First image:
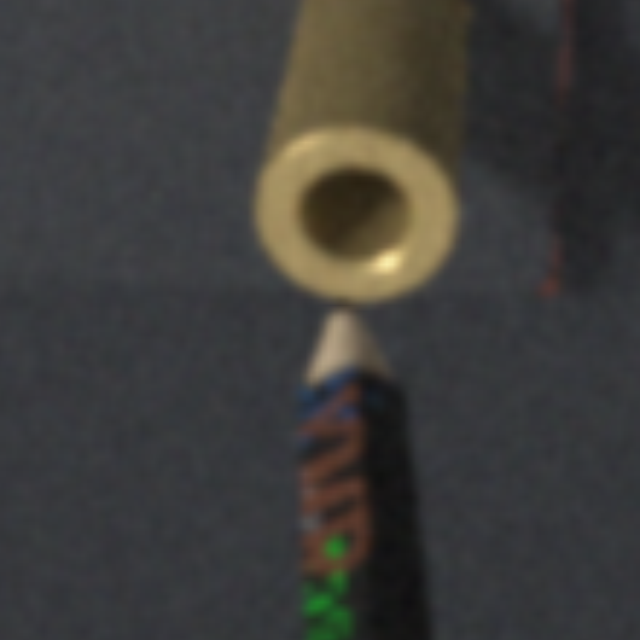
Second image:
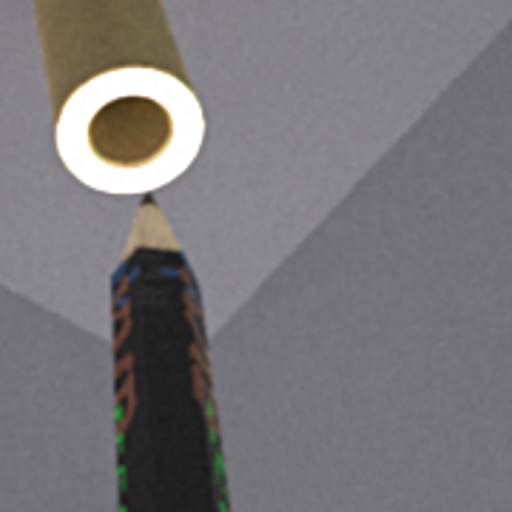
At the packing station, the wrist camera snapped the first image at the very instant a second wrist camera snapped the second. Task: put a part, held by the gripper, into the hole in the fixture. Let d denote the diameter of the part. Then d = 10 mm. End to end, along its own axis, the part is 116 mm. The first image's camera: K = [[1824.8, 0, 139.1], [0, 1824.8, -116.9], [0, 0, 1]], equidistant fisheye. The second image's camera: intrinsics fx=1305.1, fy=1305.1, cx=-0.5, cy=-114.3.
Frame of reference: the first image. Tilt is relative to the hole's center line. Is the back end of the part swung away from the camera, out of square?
No

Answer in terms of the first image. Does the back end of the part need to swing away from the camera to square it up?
Yes

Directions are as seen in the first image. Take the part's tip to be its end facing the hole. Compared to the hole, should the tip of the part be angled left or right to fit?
Right.
